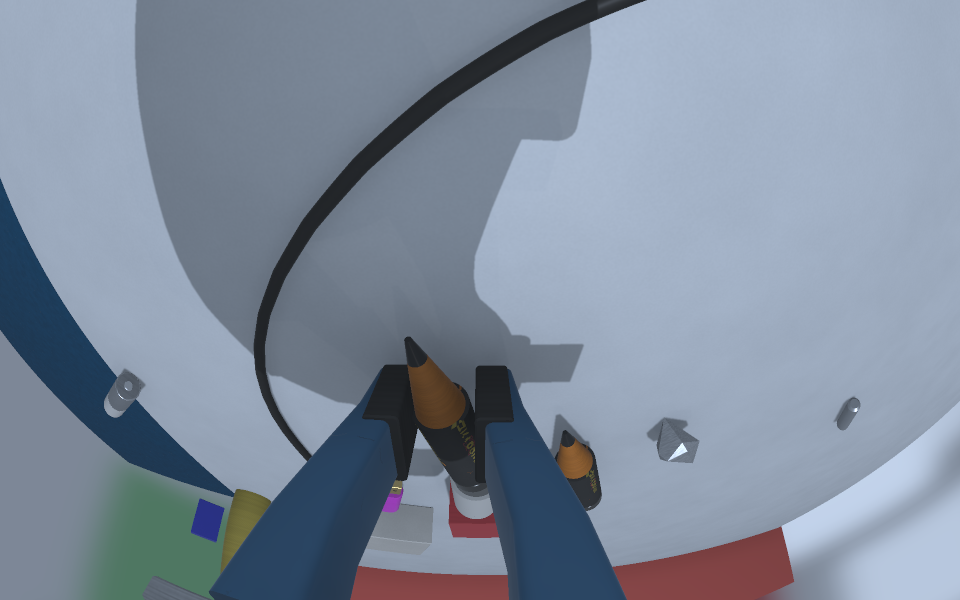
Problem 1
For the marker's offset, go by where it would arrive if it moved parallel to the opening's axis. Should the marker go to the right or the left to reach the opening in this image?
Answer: The right
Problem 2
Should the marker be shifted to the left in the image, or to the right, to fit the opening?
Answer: It should be shifted to the right.
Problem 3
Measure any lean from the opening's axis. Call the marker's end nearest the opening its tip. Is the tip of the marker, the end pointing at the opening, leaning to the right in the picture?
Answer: Yes
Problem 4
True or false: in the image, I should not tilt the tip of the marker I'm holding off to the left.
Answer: False
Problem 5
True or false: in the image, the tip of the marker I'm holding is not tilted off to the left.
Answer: True
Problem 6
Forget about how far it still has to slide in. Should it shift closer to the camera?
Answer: Yes
